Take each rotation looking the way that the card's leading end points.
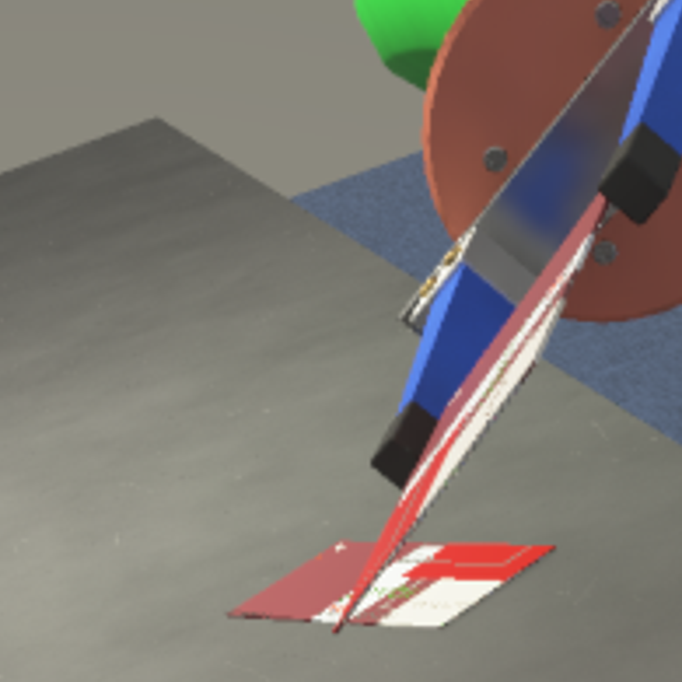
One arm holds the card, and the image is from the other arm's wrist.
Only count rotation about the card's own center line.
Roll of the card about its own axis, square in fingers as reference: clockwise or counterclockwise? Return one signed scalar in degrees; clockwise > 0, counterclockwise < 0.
4
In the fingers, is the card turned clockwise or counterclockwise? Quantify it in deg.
Clockwise, 4°
